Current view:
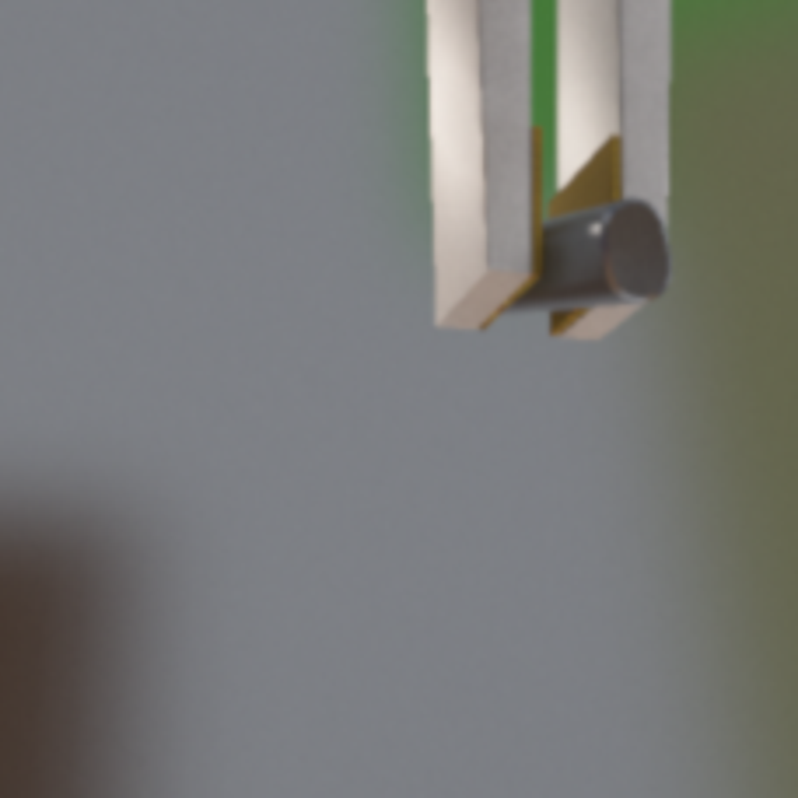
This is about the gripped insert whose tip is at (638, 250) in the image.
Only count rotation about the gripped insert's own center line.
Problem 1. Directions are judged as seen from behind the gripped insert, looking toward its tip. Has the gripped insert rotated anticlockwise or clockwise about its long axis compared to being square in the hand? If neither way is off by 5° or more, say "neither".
clockwise
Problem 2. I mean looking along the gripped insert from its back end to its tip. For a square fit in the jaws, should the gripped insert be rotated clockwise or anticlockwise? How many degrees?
anticlockwise, 15°
